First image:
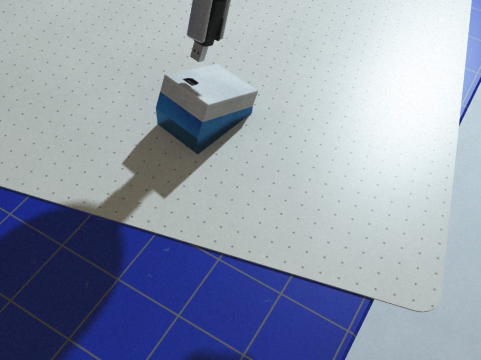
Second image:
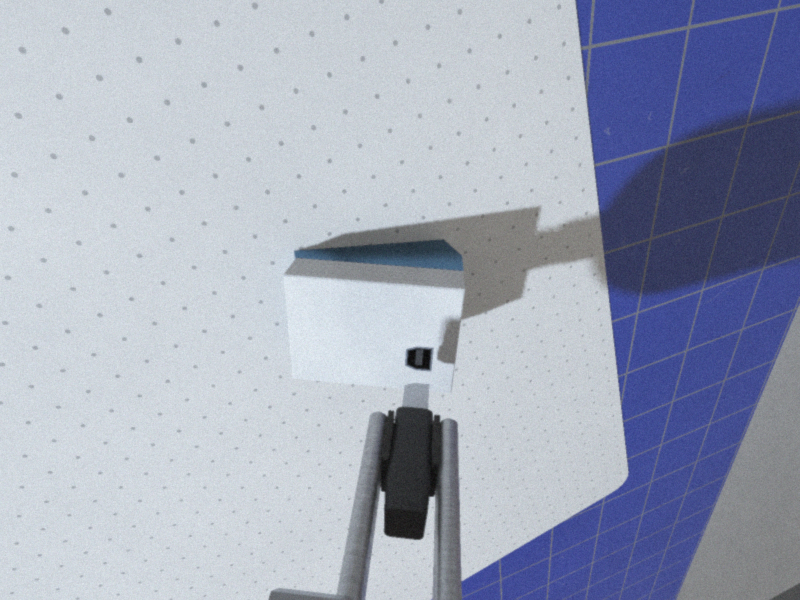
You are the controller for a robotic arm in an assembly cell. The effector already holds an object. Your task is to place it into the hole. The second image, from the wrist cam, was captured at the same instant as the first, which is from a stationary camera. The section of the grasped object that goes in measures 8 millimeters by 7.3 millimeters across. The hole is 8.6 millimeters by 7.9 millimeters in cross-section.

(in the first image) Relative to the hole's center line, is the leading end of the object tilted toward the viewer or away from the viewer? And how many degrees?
0 deg
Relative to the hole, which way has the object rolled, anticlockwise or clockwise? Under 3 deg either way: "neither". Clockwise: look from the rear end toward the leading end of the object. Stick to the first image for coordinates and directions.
neither
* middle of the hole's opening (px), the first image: (191, 81)
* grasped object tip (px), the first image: (197, 58)
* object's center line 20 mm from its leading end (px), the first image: (206, 31)
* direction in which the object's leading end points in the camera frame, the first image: [-0.31, 0.78, 0.54]
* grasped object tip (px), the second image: (416, 392)
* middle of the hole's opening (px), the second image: (418, 358)
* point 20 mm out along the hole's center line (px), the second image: (415, 399)
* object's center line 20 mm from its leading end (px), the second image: (411, 444)
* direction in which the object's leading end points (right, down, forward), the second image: [0.09, -0.47, 0.88]
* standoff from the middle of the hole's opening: 1.72 cm
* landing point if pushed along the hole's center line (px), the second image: (419, 358)
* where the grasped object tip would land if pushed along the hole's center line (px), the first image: (191, 81)
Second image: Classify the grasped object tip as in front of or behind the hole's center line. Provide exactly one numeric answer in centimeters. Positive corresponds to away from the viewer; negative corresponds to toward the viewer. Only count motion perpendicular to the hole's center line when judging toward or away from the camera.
0.01
